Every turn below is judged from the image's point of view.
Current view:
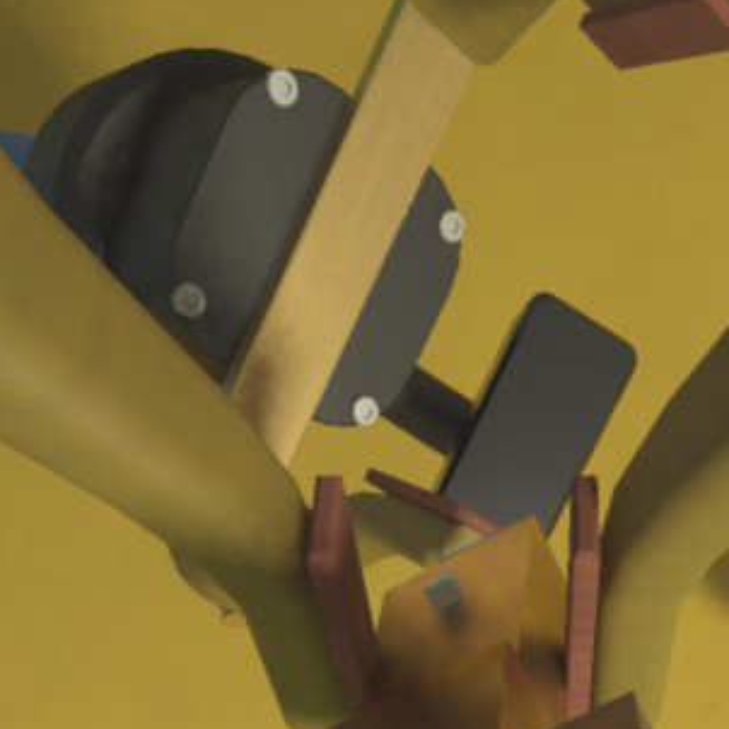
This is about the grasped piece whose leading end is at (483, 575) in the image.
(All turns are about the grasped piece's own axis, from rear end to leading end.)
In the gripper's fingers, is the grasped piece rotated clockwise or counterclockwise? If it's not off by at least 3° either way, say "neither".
counterclockwise
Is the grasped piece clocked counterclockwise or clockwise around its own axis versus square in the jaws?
counterclockwise
